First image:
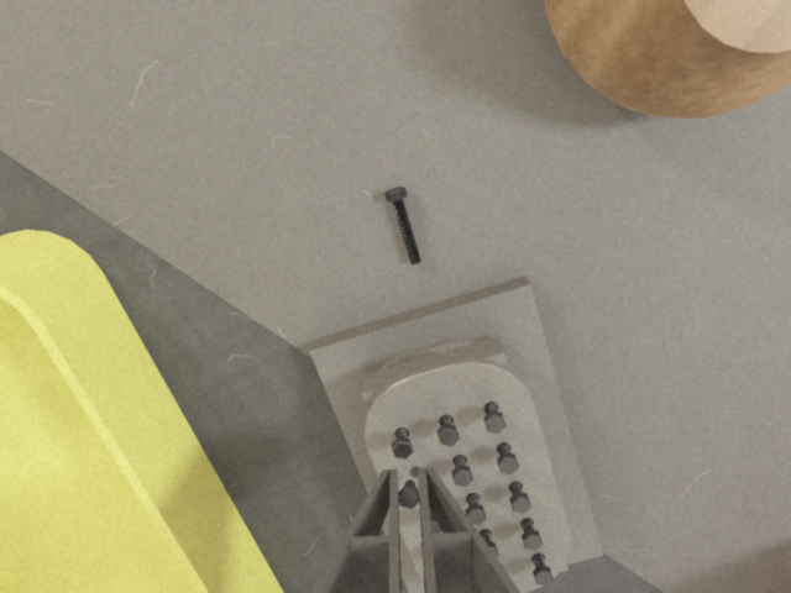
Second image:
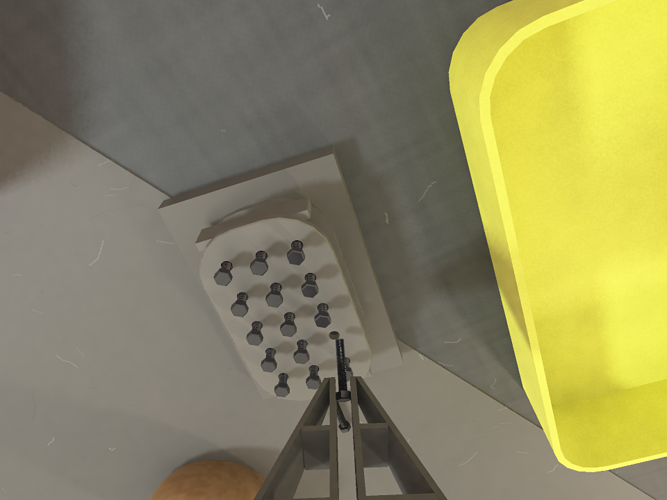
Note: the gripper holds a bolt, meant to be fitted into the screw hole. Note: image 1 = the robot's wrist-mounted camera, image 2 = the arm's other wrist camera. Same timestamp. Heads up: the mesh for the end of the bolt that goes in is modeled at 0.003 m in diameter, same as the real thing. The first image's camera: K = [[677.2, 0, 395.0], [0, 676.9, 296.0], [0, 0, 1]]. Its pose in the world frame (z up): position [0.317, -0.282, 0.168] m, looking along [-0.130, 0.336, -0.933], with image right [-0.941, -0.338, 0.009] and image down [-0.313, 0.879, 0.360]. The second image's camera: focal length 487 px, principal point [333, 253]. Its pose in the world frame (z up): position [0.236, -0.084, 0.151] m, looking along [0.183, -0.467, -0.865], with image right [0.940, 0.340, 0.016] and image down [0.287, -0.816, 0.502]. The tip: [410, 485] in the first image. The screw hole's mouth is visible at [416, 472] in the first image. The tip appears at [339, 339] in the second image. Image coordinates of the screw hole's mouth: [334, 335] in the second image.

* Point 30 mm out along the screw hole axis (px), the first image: [421, 556]
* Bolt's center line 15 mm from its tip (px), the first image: [409, 494]
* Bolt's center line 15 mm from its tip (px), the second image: [342, 384]
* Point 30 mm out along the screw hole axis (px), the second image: [336, 402]
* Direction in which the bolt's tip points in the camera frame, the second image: [-0.06, -0.86, 0.51]
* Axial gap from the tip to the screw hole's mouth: 3.7 mm
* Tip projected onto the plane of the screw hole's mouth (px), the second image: [339, 332]
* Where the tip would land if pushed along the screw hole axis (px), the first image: [409, 476]

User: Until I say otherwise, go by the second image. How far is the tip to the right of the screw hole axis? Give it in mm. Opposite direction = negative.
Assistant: +1.8

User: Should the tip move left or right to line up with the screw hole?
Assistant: Left

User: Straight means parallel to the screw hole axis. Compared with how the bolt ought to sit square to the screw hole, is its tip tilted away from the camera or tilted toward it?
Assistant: Toward it

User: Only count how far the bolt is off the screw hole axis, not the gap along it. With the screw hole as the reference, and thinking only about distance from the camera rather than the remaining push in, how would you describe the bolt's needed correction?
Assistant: Further from the camera

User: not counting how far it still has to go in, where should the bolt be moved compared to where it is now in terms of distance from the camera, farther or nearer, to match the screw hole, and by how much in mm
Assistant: farther, 1.1 mm

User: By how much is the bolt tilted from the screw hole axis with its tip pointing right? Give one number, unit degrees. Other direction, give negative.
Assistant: -2

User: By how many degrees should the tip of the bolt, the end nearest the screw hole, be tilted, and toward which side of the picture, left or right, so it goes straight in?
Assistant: 2° to the right

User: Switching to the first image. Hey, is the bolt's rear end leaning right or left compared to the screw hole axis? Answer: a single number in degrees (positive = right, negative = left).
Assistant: -1
